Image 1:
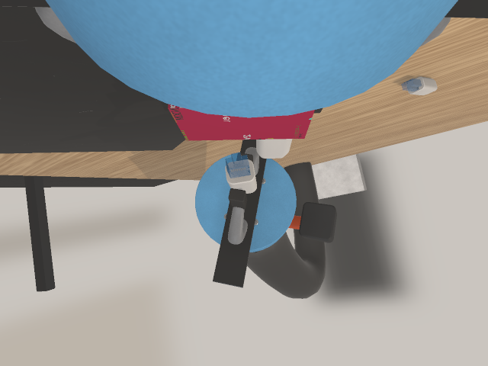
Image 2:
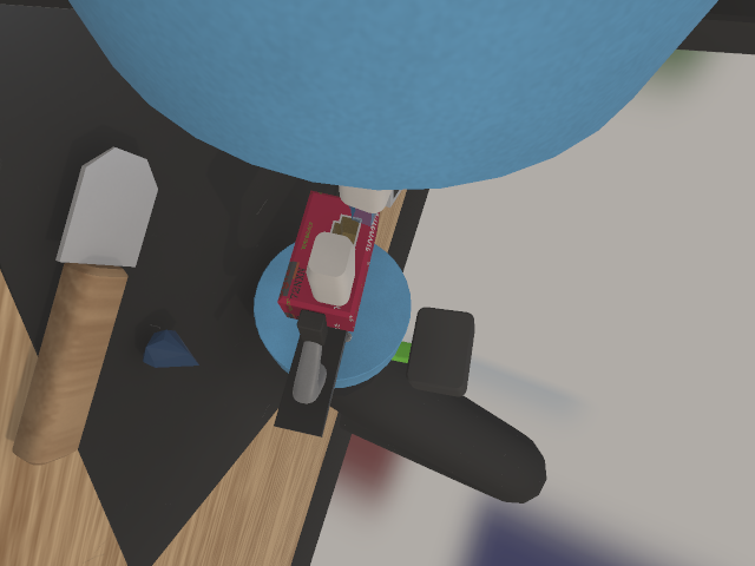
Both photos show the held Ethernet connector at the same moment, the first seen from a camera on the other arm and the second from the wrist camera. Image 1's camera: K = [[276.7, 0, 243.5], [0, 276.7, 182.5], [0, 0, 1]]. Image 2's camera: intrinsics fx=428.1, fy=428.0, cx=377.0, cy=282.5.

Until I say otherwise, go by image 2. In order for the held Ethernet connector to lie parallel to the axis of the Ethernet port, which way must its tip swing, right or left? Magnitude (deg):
Left, 1.0°
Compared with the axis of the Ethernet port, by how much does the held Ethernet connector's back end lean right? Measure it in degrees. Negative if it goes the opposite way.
-1.0
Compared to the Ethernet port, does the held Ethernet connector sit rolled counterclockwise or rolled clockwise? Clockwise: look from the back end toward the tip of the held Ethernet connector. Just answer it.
Clockwise
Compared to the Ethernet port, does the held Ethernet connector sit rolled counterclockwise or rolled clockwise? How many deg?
Clockwise, 8.5°
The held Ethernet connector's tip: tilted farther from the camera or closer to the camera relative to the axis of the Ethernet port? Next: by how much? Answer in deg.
Farther, 2.1°
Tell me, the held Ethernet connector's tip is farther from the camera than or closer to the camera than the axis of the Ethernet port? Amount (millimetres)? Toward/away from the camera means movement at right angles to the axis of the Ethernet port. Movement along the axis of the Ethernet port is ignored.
Closer, 4.9 mm
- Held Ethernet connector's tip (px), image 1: (236, 162)
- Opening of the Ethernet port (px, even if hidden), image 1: (224, 120)
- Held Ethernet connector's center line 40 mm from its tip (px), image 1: (243, 183)
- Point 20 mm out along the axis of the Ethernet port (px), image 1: (228, 140)
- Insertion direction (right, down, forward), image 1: [-0.05, -0.29, -0.96]
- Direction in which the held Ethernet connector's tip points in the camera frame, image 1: [-0.09, -0.28, -0.96]
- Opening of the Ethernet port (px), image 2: (347, 231)
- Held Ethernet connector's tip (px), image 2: (367, 208)
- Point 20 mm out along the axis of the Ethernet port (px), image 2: (346, 207)
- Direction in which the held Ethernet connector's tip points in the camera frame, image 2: [-0.04, 0.27, 0.96]
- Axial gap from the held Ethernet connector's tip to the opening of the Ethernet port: 29.4 mm
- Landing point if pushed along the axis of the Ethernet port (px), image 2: (365, 243)
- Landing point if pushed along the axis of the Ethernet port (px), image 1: (231, 136)
